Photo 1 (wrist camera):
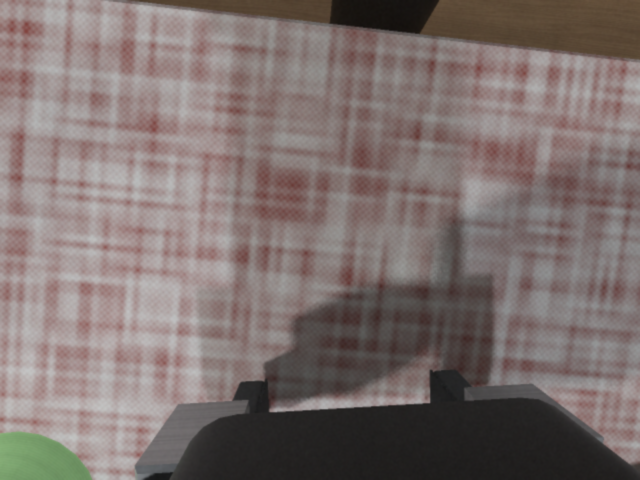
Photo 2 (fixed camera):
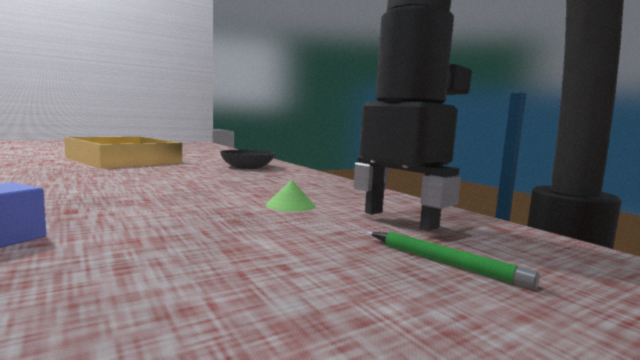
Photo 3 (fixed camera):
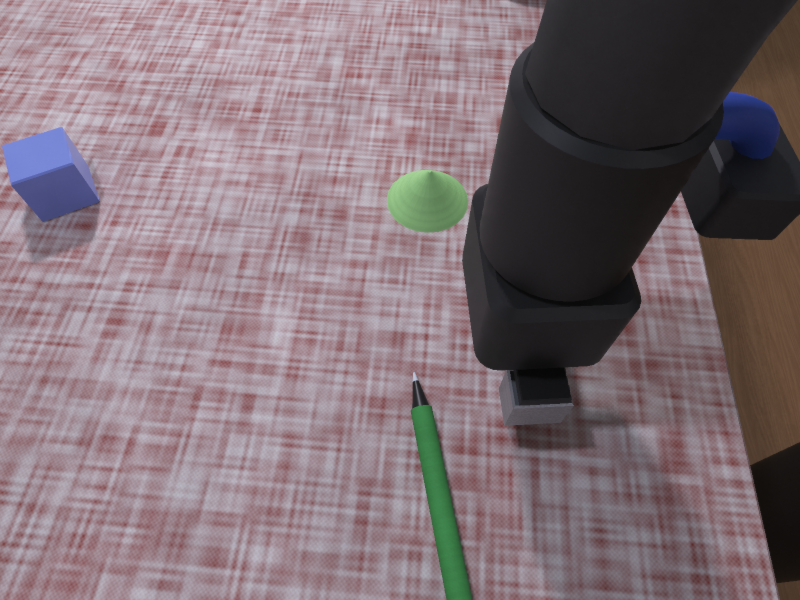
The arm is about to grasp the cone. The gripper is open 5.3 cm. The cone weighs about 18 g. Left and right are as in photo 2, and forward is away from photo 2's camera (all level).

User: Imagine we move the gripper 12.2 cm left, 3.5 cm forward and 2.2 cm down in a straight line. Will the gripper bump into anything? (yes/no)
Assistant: yes
